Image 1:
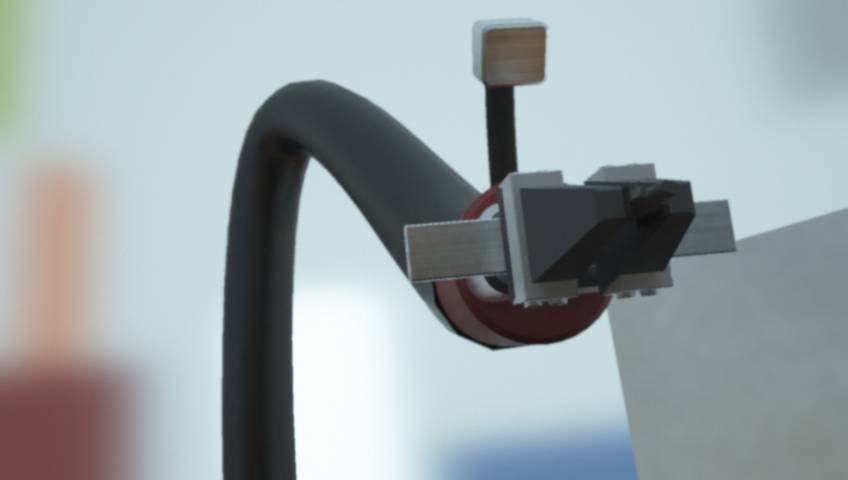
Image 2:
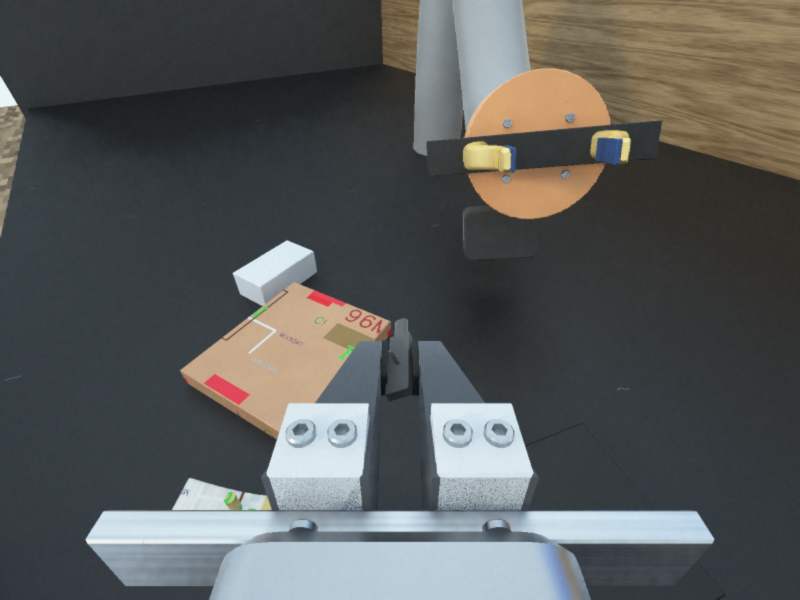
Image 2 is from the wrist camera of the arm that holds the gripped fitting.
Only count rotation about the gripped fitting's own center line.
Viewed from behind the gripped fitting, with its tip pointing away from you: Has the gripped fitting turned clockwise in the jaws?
no
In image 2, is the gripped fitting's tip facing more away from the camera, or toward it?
away
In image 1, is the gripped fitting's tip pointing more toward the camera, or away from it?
toward
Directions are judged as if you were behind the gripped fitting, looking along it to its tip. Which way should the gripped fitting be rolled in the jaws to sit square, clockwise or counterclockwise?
clockwise
